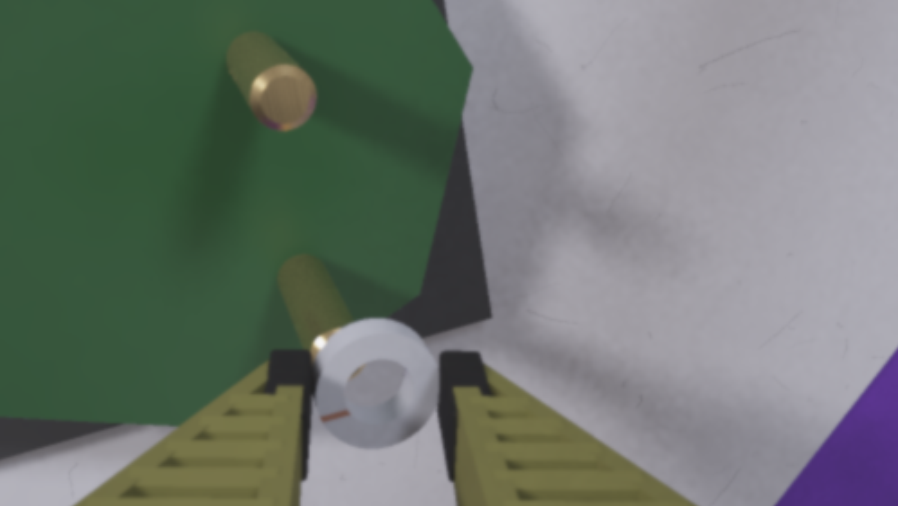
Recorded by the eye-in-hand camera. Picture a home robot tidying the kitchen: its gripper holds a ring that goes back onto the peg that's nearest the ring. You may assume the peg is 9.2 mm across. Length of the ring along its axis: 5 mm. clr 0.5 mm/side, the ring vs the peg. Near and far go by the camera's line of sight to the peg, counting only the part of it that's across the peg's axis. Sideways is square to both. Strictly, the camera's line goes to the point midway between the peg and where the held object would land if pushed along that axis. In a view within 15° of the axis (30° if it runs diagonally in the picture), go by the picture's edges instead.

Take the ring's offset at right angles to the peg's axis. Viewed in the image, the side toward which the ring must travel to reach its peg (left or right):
Left
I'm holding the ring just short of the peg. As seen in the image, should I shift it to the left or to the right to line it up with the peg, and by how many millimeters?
To the left, 3.1 mm
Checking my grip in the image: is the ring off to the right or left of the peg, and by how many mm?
Right, 3.1 mm
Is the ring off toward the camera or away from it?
away
